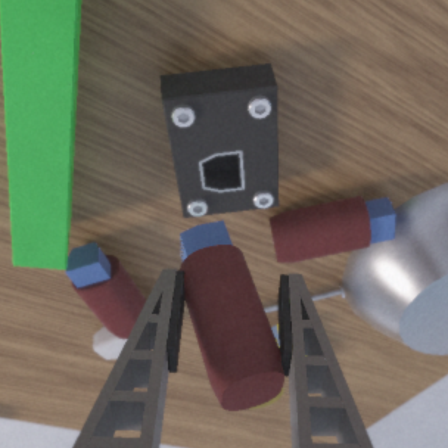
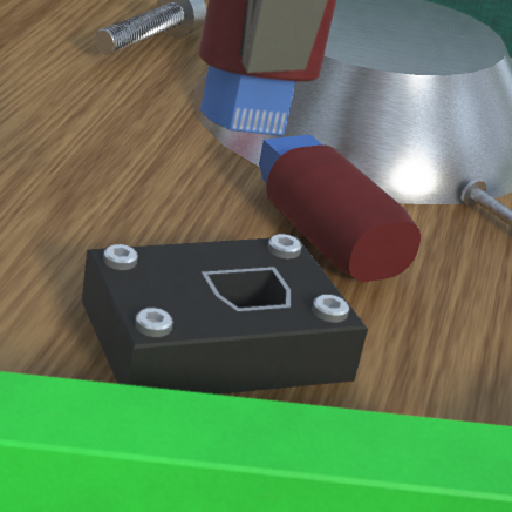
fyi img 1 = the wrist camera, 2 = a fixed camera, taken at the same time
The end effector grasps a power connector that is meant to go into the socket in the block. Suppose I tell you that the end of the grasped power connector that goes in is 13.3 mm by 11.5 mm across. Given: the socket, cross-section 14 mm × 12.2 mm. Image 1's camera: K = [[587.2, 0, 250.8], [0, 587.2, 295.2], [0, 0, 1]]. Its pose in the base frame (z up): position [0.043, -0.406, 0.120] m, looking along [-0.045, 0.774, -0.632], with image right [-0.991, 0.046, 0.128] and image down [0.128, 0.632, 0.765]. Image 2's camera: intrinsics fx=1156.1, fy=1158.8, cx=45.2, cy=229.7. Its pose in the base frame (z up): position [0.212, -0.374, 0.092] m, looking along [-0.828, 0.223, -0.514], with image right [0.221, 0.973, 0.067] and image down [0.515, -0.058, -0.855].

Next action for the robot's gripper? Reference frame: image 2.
Tilt the power connector's rear end 12° toward the viewer, pivoting on its tip. Turn it 6° anticlockwise, as seen from its rear end. Move the power connector 6.1 mm to the right and 12.6 mm away from the viewer. Then slide it straight in.
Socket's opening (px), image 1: x=222, y=173
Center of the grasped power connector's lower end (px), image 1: x=201, y=240
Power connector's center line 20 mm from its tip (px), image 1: x=222, y=301
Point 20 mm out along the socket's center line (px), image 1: x=228, y=215
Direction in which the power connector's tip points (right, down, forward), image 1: [-0.30, -0.80, 0.52]
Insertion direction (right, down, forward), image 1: [-0.13, -0.76, 0.63]
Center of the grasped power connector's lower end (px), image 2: x=246, y=124
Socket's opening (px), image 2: x=250, y=289
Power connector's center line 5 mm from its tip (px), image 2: x=252, y=95
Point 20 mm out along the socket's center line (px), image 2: x=267, y=200
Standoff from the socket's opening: 40.4 mm
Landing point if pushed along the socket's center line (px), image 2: x=212, y=318
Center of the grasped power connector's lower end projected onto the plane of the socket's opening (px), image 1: x=191, y=147

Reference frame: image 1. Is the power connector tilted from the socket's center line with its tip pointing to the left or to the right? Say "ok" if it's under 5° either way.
Left
